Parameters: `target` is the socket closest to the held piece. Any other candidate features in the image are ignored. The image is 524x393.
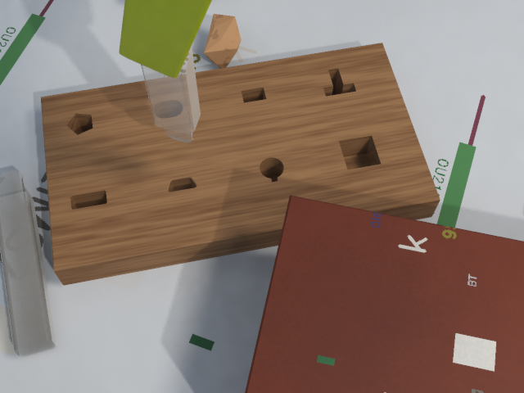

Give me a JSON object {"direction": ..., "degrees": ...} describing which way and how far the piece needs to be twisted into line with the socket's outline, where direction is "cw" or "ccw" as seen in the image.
{"direction": "ccw", "degrees": 28}

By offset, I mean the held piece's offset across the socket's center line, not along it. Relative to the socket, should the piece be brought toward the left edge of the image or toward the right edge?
It should be brought toward the left edge.

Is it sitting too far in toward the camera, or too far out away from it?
Too far out away from it

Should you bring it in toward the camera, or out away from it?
In toward the camera

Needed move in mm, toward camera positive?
1.4 mm

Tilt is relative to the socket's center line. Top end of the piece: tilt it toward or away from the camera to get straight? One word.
away

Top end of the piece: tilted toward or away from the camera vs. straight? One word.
toward
